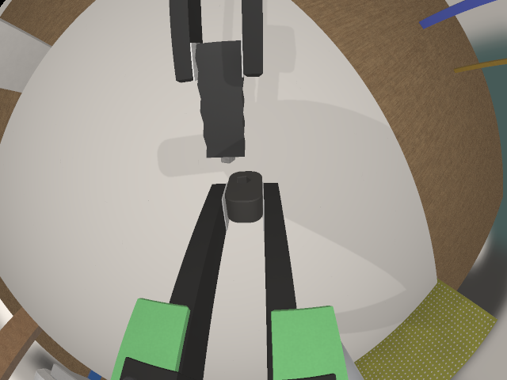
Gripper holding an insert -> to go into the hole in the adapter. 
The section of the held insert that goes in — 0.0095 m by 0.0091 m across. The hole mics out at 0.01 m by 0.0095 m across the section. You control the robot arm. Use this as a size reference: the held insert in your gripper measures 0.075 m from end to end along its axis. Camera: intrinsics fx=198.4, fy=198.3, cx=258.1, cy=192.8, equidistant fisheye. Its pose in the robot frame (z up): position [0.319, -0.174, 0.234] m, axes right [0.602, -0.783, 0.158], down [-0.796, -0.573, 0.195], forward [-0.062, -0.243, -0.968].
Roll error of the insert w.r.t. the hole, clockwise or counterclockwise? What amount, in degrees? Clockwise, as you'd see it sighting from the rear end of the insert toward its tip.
Hard to tell from this view: probably between 8.0° clockwise and 25.0° counterclockwise. I'd look again from closer, or from another side.
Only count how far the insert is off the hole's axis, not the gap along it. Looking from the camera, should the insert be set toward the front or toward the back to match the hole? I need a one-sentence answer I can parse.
It should be set toward the front.
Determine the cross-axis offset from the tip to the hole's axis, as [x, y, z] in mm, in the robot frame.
[3.5, -8.8, 8.5]
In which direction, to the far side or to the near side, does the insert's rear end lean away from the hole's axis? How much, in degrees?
near side, 8.3°
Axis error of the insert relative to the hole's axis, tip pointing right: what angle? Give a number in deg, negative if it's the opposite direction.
-0.7
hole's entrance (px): [243, 179]
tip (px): [227, 160]
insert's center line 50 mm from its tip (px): [222, 85]
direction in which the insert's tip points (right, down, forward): [-0.01, 0.75, 0.66]
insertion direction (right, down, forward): [0.02, 0.83, 0.55]
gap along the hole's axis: 11 mm
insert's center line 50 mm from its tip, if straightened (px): [221, 83]
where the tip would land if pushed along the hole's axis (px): [229, 174]
